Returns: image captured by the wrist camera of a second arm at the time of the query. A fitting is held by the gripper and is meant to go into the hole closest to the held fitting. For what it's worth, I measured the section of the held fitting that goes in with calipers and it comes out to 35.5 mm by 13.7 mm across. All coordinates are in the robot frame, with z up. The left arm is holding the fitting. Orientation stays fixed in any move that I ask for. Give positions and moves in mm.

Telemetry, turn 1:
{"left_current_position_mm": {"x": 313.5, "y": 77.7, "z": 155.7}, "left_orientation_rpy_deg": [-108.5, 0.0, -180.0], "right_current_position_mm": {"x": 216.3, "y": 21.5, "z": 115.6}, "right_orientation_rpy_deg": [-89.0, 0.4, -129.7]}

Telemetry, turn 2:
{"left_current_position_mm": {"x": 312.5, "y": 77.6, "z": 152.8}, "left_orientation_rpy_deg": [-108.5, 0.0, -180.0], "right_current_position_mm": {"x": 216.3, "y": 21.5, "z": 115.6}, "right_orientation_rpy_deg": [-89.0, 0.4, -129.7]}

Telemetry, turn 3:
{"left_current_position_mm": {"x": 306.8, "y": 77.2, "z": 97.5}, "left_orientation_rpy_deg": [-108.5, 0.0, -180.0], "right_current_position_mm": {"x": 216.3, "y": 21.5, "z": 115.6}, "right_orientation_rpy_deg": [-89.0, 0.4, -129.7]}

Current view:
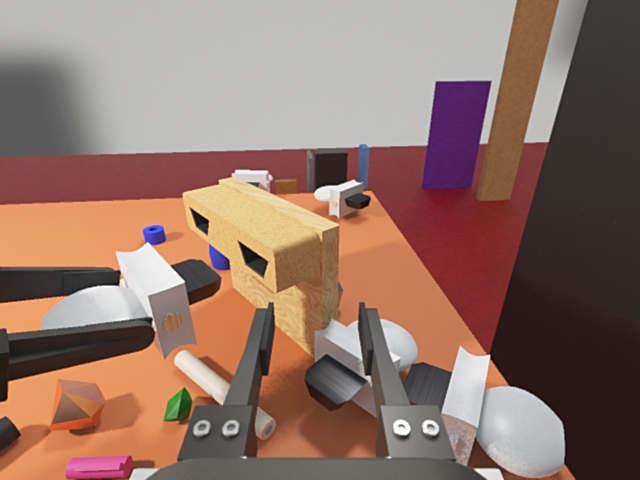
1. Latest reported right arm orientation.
[-89.0, 0.4, -129.7]
